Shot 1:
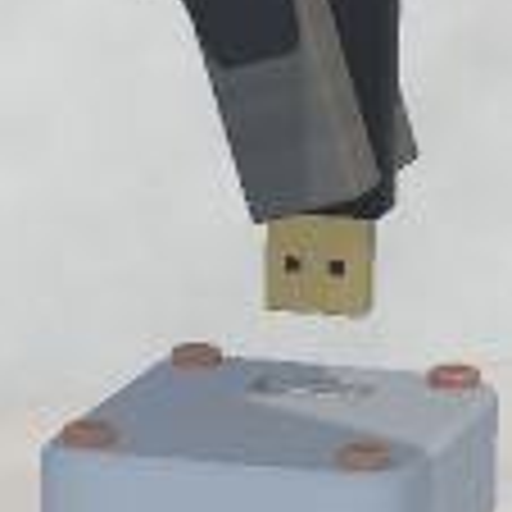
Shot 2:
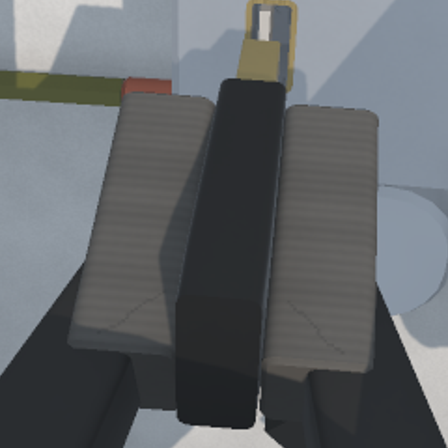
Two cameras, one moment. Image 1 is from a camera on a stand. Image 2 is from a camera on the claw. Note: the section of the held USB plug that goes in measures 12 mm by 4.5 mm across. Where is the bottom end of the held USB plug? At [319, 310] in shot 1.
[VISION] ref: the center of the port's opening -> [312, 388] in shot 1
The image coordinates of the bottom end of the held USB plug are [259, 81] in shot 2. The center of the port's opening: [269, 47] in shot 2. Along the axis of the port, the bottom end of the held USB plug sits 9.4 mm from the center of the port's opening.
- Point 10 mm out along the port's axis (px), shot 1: [314, 305]
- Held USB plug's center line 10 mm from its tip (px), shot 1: [321, 226]
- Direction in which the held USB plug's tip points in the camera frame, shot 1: [-0.06, 0.98, 0.19]
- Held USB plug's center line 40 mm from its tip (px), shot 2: [223, 324]
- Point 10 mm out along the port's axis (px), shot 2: [264, 88]
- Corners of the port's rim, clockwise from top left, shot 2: [252, 2], [292, 6], [286, 89], [248, 86]
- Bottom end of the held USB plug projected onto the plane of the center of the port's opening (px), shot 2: [265, 43]
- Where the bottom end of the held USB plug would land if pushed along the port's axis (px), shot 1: [317, 387]

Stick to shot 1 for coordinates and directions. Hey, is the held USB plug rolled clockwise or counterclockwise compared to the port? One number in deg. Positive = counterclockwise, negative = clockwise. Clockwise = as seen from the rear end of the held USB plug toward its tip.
0

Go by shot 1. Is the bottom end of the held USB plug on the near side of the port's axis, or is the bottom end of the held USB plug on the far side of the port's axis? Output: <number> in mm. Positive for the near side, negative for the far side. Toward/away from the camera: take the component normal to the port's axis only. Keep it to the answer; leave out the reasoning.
-0.4

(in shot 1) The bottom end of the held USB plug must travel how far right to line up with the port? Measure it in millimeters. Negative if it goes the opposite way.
-0.6

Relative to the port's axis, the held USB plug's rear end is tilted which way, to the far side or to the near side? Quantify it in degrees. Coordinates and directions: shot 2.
0°
